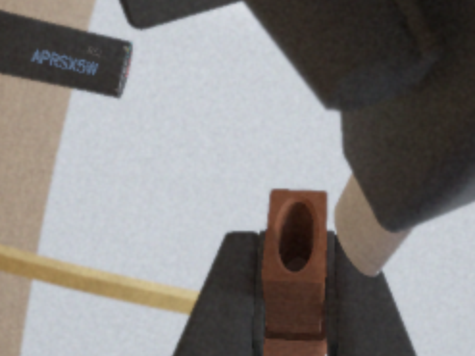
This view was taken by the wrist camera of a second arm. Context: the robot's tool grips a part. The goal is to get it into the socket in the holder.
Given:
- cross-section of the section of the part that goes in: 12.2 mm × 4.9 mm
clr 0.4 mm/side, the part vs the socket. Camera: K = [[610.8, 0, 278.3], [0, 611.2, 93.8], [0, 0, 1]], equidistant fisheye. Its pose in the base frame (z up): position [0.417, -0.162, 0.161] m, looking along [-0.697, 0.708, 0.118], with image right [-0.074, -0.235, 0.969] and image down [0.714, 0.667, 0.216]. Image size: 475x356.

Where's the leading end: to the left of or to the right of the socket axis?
right

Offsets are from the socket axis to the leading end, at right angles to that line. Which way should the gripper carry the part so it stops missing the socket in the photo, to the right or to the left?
It should carry it to the left.

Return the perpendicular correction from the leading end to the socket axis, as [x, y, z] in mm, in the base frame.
[-4.4, 2.3, -8.5]

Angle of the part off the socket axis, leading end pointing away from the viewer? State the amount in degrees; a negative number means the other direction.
6.9

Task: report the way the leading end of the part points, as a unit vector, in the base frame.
[-0.12, 0.99, 0.09]

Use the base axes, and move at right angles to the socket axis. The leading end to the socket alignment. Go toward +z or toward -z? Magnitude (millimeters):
-z, 8.5 mm

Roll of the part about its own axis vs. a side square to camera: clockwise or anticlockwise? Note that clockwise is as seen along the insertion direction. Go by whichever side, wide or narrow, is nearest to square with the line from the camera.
clockwise

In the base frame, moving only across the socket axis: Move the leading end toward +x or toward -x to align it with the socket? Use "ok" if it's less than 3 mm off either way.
-x

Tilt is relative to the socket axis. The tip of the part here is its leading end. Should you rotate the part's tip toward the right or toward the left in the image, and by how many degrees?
Toward the right, 10.2°

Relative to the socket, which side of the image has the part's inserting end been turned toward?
Left

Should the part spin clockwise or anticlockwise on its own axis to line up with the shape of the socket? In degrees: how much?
clockwise, 27.4°

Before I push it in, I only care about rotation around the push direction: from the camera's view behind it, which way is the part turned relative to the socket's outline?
Counterclockwise

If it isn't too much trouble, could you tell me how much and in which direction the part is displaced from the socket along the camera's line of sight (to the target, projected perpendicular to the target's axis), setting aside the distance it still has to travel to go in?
4.1 mm toward the camera

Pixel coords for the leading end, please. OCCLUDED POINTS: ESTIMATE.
(355, 240)

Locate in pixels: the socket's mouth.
(296, 233)

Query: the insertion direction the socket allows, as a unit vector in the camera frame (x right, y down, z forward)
[0.02, 0.70, 0.71]

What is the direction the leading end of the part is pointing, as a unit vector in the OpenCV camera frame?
[-0.14, 0.59, 0.80]

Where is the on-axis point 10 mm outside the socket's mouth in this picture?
(296, 197)

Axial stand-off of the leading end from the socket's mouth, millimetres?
5.8 mm

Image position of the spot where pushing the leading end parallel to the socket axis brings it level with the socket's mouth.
(352, 259)
